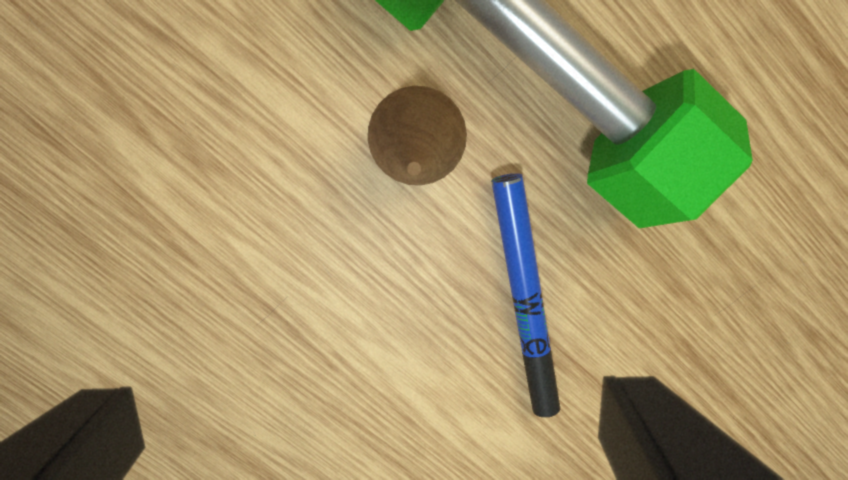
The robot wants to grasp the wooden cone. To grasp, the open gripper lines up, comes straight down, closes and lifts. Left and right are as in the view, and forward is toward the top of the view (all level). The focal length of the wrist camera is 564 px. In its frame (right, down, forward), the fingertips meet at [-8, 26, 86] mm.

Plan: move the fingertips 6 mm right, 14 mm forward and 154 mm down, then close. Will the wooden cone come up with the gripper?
Yes.

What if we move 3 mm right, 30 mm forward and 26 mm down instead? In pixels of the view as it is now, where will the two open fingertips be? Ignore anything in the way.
[200, 187] and [592, 177]
